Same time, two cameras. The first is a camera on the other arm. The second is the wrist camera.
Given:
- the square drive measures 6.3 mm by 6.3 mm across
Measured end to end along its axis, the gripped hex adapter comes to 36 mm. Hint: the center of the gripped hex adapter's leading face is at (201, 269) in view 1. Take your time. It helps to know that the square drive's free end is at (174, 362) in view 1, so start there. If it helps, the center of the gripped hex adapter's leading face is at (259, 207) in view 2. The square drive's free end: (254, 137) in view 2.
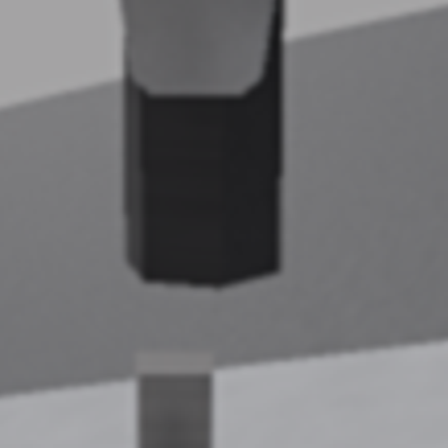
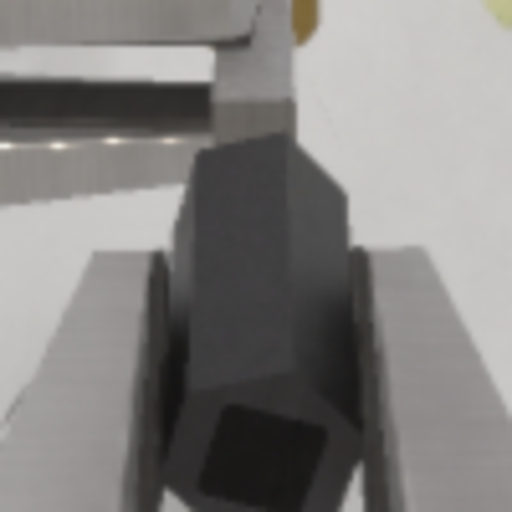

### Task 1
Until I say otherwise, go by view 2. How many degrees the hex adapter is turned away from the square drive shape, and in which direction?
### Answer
17.2° clockwise
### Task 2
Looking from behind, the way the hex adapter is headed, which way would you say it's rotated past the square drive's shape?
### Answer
Clockwise.
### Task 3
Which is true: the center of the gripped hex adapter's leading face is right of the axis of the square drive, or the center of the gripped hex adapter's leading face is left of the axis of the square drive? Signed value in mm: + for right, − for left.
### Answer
0.3
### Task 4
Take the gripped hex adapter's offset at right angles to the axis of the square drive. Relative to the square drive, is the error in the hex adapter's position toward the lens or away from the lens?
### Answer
Away from the lens
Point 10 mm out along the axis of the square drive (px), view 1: (174, 243)
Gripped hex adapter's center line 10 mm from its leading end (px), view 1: (202, 147)
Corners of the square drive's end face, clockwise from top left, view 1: (136, 350), (212, 350), (214, 374), (134, 374)
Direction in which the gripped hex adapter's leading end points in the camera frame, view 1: [0.00, 0.92, 0.40]
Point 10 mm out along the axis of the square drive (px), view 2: (255, 193)
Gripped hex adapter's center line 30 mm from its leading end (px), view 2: (261, 413)
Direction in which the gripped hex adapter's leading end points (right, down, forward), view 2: [-0.02, -0.49, 0.87]
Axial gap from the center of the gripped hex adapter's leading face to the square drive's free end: 7.8 mm
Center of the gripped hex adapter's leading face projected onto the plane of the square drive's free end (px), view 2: (258, 163)
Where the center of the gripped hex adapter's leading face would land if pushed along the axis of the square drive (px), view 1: (201, 361)
